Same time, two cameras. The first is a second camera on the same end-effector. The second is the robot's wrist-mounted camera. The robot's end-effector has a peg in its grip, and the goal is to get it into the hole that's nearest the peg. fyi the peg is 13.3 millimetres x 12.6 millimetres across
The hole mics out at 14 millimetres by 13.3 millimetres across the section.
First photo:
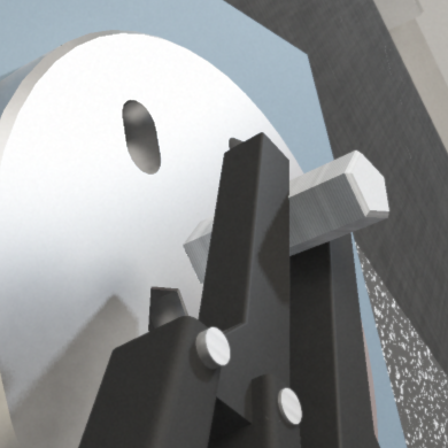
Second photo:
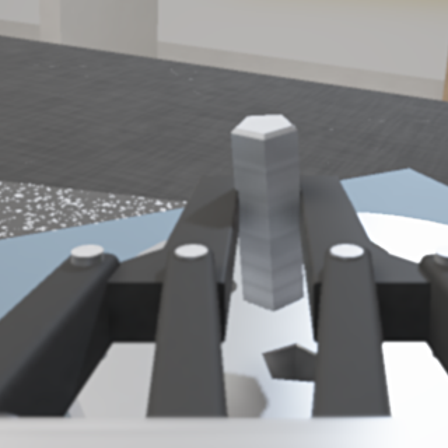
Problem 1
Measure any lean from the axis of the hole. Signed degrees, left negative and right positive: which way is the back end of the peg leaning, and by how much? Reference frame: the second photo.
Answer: -6.0°

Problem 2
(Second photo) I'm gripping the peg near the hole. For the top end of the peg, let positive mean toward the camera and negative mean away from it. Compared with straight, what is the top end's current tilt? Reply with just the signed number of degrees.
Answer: 3.7

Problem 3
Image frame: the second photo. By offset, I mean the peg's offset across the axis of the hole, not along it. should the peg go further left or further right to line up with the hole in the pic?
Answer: further right

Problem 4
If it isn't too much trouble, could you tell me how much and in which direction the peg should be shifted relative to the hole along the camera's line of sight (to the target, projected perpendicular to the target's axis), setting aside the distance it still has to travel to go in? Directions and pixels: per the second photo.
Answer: 7.9 mm toward the camera

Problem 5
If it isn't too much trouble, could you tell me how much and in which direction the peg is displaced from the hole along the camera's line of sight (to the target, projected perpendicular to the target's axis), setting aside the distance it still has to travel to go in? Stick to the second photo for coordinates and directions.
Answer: 7.9 mm away from the camera
